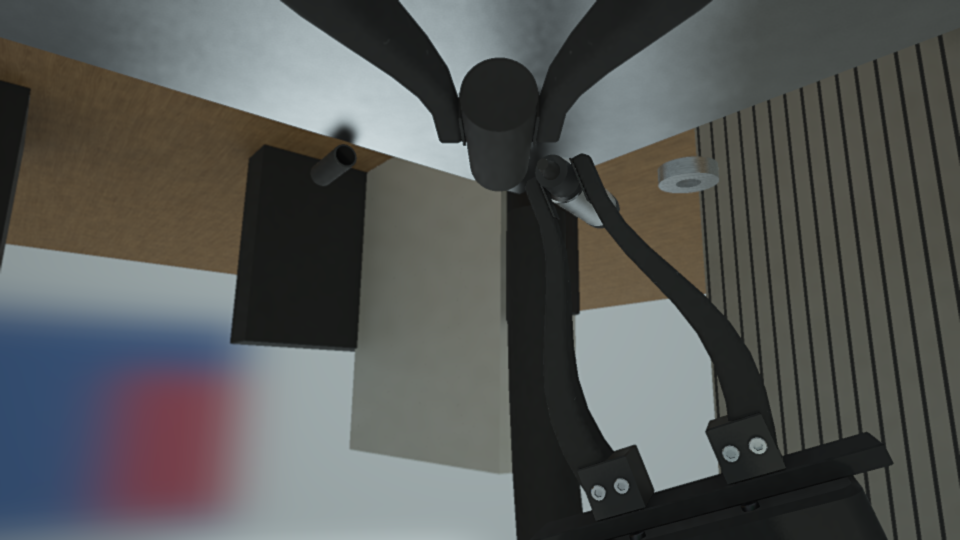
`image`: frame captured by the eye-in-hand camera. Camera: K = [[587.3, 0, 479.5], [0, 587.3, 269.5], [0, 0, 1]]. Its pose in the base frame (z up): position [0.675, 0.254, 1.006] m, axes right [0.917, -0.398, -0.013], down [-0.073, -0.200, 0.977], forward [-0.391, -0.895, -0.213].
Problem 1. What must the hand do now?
Swing the held marker cap's tail end 21° left and 4° down in the image, pivoting on its leading end. Shift the held marker cap 4 mm right and 6 mm up in the image. Then guide it straight on.
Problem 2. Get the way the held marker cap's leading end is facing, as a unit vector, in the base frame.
[-0.37, -0.93, -0.06]
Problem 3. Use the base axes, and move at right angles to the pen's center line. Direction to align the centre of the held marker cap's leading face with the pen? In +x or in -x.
+x
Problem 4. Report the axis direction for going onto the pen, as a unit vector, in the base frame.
[0.00, -0.99, -0.13]
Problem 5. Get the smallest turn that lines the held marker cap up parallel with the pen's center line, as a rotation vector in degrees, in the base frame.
[4, -3, 21]
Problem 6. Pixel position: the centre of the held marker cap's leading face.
(499, 163)
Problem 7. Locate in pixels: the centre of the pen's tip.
(542, 164)
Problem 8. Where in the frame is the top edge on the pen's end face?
(542, 158)
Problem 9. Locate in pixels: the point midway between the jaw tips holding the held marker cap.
(498, 133)
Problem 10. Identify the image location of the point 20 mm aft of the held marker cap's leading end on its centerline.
(498, 138)
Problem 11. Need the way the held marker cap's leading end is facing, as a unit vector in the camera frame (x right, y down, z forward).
[0.03, 0.15, 0.99]
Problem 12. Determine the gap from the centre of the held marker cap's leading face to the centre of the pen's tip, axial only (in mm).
29
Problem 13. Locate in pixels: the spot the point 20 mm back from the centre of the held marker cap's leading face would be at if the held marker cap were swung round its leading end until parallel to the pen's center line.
(471, 145)
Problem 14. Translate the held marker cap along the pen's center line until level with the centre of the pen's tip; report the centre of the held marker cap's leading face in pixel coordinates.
(530, 183)
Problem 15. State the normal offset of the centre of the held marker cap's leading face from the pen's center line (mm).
8
